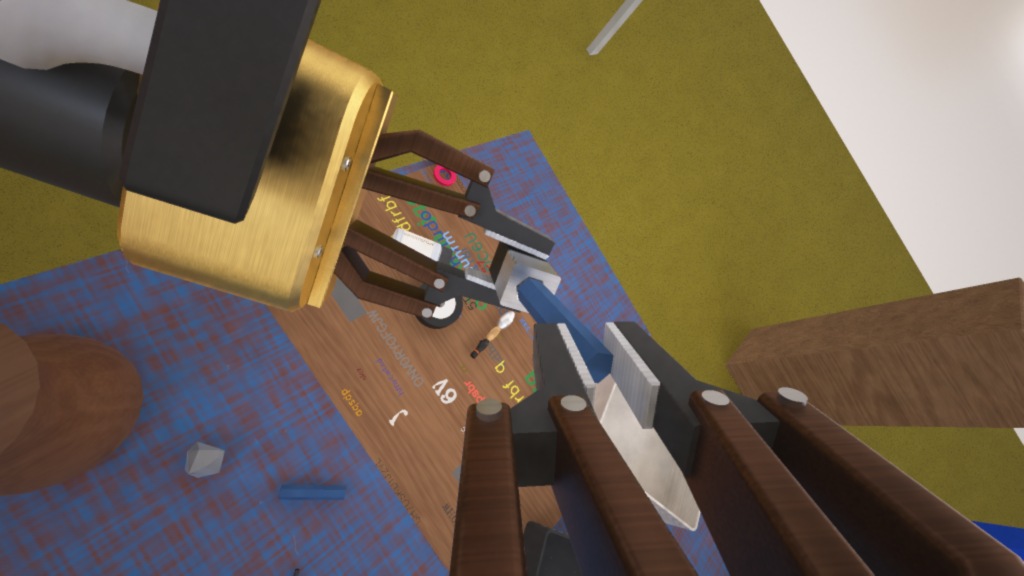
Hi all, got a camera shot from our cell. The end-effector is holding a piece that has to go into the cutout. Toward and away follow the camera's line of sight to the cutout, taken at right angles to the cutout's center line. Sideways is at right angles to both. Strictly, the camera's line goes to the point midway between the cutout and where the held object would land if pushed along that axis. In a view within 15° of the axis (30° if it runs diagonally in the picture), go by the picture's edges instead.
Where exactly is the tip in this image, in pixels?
(529, 290)
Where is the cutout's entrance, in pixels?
(530, 291)
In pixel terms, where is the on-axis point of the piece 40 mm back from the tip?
(582, 350)
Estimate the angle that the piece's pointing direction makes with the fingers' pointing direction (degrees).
16.6 degrees
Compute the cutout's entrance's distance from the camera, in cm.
15.4 cm
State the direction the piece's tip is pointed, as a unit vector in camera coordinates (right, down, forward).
[-0.33, -0.42, 0.84]
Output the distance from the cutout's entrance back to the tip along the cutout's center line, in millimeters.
9.3 mm
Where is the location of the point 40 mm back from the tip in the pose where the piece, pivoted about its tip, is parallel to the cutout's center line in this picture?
(559, 344)
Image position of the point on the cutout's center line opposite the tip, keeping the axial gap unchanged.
(535, 300)
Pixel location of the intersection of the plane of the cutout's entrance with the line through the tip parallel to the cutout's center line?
(524, 281)
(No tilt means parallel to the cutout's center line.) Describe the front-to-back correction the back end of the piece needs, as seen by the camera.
Leaning toward the camera
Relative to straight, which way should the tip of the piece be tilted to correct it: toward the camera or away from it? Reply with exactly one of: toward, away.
away
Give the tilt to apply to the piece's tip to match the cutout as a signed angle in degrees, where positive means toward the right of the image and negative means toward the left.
+7.1°
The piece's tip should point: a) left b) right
b
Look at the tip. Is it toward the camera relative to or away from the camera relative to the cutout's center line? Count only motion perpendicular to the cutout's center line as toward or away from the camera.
toward
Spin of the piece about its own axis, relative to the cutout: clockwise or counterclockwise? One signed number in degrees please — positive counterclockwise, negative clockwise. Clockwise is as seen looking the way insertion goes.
-0.9
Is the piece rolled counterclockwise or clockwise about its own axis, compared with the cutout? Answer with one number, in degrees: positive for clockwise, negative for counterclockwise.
0.9
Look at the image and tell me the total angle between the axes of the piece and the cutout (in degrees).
11.4 degrees
